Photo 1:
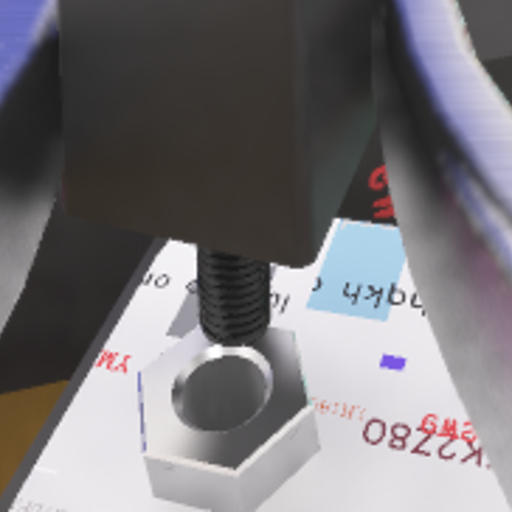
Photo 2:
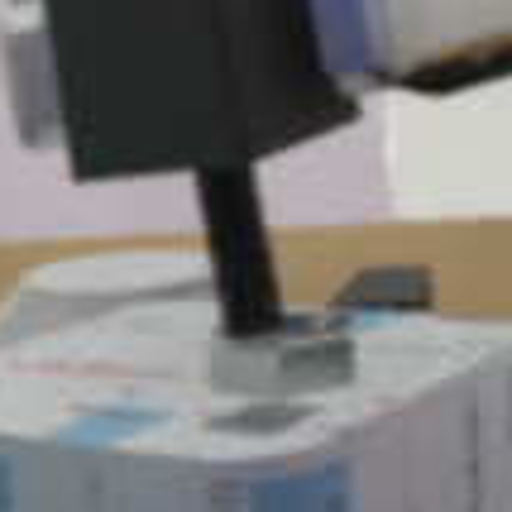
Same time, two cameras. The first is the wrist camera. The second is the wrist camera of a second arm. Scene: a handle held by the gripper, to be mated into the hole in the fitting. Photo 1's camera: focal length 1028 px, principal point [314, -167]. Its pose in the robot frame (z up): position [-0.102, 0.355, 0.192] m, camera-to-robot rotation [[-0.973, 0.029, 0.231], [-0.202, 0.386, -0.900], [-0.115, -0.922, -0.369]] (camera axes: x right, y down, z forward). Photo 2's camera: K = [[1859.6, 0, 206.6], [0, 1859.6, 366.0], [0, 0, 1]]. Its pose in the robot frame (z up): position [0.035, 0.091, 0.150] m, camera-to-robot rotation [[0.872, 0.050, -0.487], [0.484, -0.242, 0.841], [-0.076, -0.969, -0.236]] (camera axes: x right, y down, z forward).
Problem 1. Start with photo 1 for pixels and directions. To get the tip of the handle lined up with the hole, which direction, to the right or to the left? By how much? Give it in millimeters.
Left, 2.7 mm
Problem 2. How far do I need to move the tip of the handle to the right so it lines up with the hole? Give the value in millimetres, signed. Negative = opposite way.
-2.7
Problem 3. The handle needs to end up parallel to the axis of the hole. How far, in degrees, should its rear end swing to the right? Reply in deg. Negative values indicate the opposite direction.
-7
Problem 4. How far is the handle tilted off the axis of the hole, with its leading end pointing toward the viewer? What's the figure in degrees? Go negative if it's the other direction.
1
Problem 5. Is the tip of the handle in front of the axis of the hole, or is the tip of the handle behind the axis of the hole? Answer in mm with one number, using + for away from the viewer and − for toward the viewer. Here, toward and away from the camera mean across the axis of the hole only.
6.7
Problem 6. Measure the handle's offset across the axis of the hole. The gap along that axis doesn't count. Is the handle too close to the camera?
No.
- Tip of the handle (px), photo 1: [235, 320]
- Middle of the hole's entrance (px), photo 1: [222, 386]
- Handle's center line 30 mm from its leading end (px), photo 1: [228, 86]
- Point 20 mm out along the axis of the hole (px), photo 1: [191, 237]
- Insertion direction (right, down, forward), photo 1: [0.11, 0.92, 0.37]
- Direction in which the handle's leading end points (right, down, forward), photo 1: [0.00, 0.94, 0.33]
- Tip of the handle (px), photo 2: [255, 330]
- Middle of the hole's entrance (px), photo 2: [280, 326]
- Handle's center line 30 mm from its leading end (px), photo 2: [204, 76]
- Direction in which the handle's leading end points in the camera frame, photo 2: [0.20, 0.95, 0.23]
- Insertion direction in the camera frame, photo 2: [0.08, 0.97, 0.24]
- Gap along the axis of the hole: 1.2 mm
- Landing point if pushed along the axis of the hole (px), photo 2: [256, 341]
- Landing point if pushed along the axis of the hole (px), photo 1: [237, 329]
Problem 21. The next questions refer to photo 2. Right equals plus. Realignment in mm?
3.0 mm
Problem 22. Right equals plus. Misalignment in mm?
-3.0 mm
